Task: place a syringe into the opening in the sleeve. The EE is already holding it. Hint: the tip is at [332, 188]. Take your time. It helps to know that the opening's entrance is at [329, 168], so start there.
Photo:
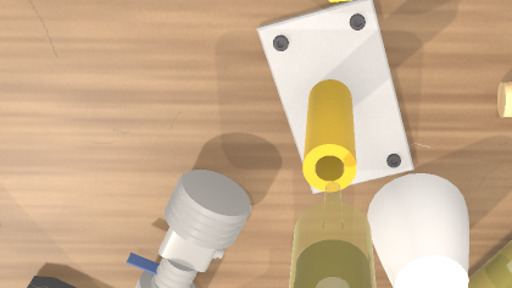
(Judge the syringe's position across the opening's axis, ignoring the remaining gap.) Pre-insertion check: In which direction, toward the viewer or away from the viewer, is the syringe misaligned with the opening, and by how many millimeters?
Away from the viewer, 1.6 mm

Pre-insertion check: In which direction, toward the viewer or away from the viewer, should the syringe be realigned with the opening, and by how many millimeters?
Toward the viewer, 1.6 mm

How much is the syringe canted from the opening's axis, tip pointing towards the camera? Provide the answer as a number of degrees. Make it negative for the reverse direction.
0

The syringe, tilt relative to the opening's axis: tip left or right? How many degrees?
0°

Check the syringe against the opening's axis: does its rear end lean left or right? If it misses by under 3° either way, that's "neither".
neither
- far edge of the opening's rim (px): [329, 181]
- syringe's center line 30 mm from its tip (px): [332, 265]
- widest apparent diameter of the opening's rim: 30 px
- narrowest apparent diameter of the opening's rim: 26 px
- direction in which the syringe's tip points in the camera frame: [0.00, -0.49, 0.87]
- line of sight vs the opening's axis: 28°
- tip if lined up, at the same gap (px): [329, 181]
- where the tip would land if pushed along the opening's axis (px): [332, 174]
